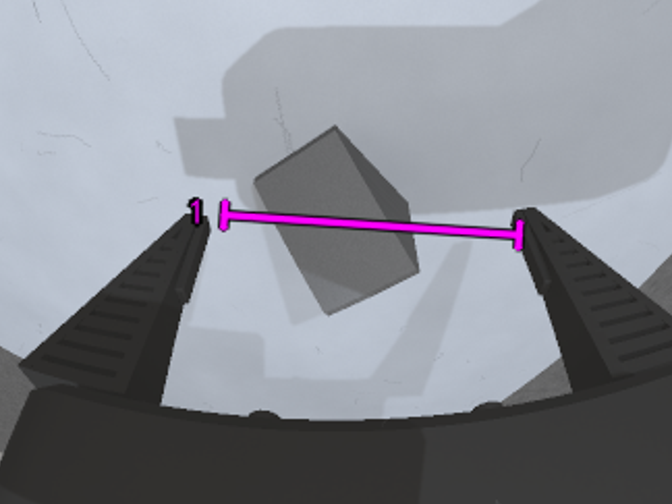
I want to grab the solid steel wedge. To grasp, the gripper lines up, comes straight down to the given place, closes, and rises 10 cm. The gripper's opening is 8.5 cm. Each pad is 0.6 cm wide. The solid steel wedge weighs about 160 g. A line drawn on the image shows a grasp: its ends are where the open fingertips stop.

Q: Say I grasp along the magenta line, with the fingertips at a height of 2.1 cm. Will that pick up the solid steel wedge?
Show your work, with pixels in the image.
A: Open fingertips: (224, 215) and (519, 235)
Way in: clear.
The fingers overlap it by 0.8 cm from their tips.
They meet a corner or a slope.
That's too steep for friction to hold.
Answer: No
